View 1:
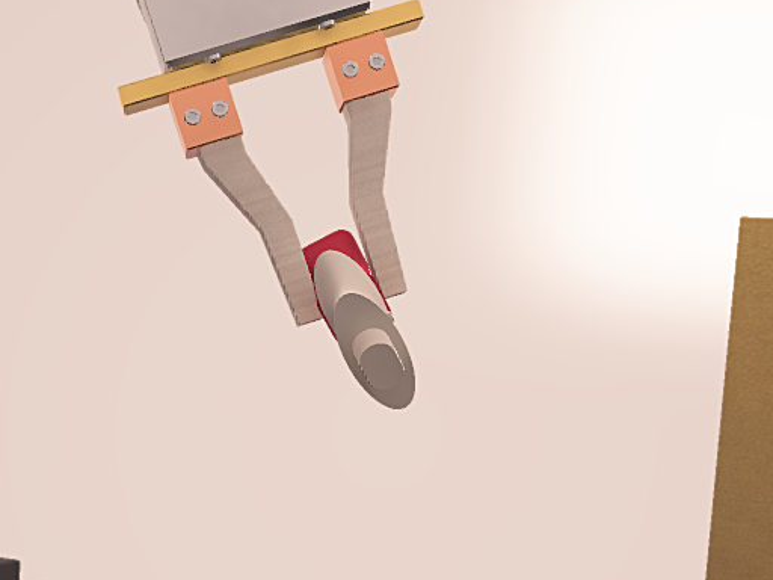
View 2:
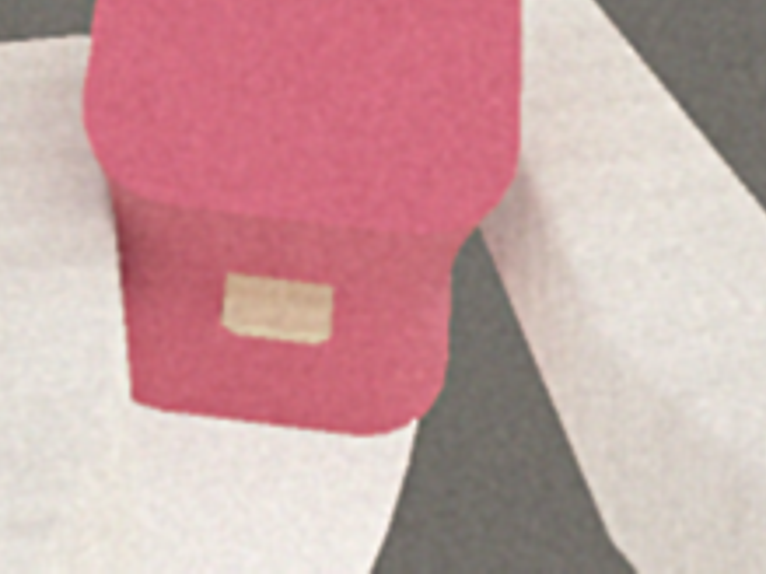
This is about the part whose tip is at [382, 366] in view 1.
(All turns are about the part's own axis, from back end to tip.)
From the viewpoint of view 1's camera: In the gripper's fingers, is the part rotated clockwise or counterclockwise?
Counterclockwise
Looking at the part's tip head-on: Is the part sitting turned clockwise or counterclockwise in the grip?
Counterclockwise
